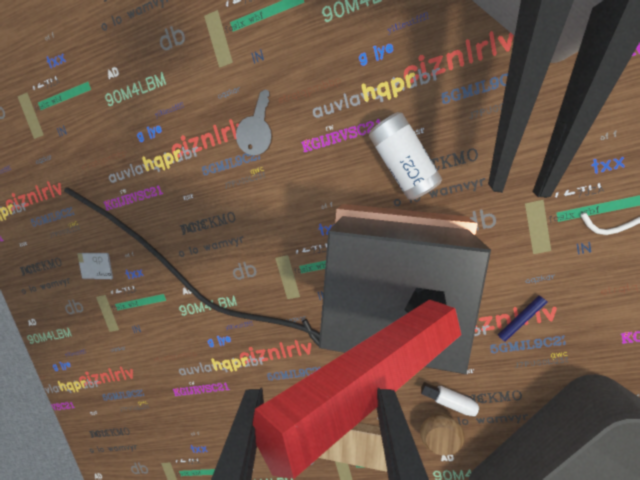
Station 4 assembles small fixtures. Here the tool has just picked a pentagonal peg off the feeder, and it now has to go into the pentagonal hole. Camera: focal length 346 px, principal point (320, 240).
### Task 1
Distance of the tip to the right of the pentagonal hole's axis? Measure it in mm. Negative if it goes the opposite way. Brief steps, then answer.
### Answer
Tip at (440, 320), pentagonal hole at (427, 306)
Gap along the axis ≈ 9.9 mm
Pushed straight in, it lands at (438, 312)
Its miss has a component of 9.2 px to the right
Scale that way ≈ 2.01 px/mm
Offset = 9.2 / 2.01 = 4.6 mm
Answer: 4.6

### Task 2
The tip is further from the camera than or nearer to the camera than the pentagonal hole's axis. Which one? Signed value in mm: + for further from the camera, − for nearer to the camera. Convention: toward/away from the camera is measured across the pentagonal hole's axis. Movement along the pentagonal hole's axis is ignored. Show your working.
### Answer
Tip at (440, 320), pentagonal hole at (427, 306)
Gap along the axis ≈ 9.9 mm
Pushed straight in, it lands at (438, 312)
Its miss has a component of 7.4 px further from the camera
Scale that way ≈ 1.84 px/mm
Offset = 7.4 / 1.84 = 4.0 mm
Answer: 4.0

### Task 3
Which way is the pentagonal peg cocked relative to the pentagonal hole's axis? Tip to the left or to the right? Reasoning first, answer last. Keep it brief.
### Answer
Tip at (440, 320)
50 mm back along its center line: (378, 366)
If it were straight, that would be at (459, 383)
The difference has a component of 76.2 px to the left
At about 2.75 px/mm, that's 76.2 / 2.75 = 27.7 mm
Its back end leans asin(27.7 / 50) = 34° that way, so its tip points to the right
Answer: right

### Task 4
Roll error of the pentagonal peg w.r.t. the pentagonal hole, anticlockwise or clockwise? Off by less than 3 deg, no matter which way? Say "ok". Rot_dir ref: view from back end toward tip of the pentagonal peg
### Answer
anticlockwise
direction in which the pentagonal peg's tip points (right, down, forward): [0.72, -0.20, 0.66]
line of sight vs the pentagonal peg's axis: 37 deg
